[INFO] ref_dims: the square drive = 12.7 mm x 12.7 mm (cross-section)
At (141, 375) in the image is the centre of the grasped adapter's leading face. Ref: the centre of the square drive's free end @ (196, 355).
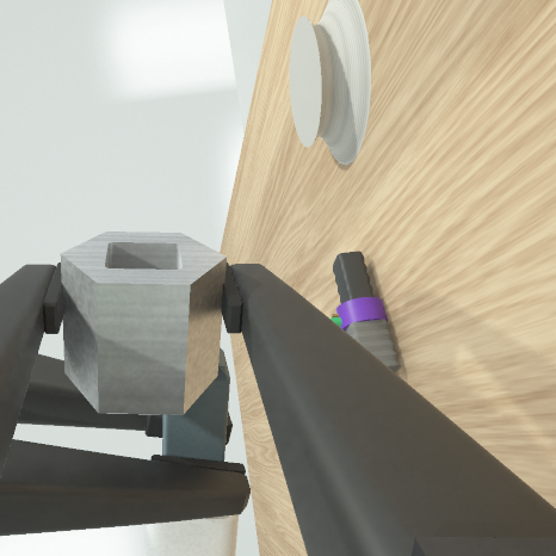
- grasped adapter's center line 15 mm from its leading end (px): (142, 305)
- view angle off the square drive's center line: 60°
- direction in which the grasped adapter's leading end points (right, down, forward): [-0.02, 0.92, 0.39]
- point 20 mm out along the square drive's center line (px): (200, 264)
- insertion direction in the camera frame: [0.00, 0.93, 0.38]
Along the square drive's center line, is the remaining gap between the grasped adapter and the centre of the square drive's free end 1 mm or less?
yes
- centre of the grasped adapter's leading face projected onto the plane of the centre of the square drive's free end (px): (141, 377)
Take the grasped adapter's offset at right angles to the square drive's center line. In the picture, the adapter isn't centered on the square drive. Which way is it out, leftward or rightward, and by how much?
Leftward, 10.9 mm
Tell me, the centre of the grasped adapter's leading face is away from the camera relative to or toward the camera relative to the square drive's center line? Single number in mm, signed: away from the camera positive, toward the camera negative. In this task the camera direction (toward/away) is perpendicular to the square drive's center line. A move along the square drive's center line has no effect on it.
-9.3
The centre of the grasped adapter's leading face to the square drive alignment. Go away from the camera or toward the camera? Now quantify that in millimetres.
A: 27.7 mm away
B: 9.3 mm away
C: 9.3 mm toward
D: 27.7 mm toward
B
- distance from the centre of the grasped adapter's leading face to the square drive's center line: 14.3 mm
